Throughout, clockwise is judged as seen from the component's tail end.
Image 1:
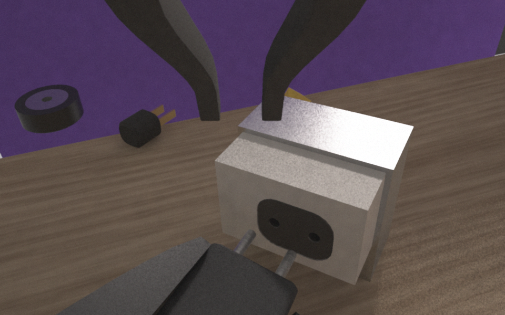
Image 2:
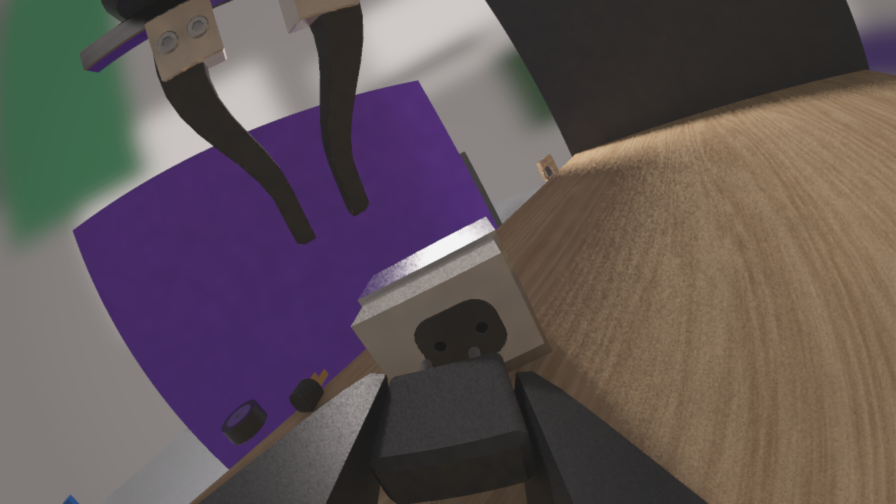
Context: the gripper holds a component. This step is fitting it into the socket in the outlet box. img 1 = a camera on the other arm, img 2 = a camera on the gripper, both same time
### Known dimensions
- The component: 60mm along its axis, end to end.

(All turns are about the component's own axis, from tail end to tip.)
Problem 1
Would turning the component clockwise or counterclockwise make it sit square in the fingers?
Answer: Clockwise
